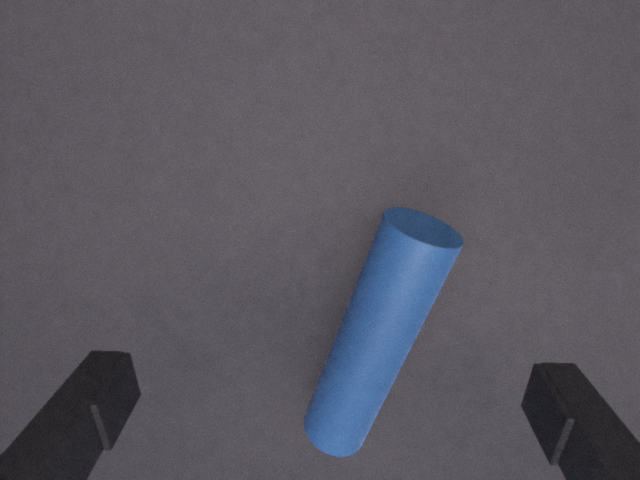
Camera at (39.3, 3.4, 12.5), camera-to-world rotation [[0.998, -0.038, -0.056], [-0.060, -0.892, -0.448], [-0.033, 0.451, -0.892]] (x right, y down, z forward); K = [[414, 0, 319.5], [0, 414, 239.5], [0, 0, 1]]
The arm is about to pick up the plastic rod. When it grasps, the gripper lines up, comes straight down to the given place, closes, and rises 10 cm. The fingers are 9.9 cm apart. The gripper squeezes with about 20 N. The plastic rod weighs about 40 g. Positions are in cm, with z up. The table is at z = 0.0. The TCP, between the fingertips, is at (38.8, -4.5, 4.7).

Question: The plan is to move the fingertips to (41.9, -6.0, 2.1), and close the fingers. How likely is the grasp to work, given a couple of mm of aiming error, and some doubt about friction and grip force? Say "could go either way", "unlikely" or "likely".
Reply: unlikely

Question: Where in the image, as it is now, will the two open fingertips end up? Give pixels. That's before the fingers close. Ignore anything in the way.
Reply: (275, 347) and (583, 355)

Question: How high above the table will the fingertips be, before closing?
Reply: 2.1 cm
